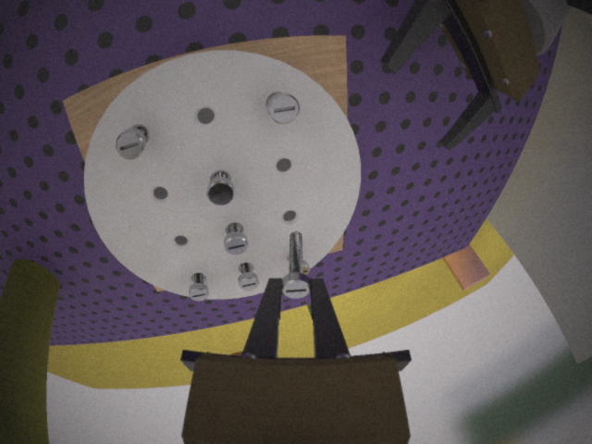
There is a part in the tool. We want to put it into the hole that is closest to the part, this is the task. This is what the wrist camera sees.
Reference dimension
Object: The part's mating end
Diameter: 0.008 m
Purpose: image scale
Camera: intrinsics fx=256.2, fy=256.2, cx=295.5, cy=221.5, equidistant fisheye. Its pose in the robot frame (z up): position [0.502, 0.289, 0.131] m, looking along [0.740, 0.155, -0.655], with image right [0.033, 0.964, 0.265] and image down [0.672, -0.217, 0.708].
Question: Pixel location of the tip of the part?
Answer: (296, 235)
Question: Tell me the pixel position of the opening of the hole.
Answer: (290, 217)
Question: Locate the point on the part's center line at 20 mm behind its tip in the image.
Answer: (296, 258)
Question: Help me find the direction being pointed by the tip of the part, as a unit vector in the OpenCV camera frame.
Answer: [0.00, -0.60, 0.80]
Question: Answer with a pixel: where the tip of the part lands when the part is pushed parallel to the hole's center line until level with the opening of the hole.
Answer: (289, 219)
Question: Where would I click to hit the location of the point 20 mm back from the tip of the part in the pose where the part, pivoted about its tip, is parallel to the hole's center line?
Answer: (304, 257)
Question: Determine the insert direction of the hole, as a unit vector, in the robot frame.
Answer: [0.16, 0.00, -0.99]
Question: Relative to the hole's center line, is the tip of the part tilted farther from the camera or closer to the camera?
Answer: farther
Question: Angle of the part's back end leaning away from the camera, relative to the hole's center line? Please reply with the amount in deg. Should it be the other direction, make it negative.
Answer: -5
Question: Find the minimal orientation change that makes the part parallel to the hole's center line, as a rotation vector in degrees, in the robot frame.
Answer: [-15, 2, -2]
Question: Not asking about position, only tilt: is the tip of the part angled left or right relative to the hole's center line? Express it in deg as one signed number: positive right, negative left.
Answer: 14
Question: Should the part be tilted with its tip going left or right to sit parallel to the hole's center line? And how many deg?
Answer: 14° left
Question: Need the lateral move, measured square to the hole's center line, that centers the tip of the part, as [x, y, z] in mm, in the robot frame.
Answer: [-1.2, 0.7, -0.2]
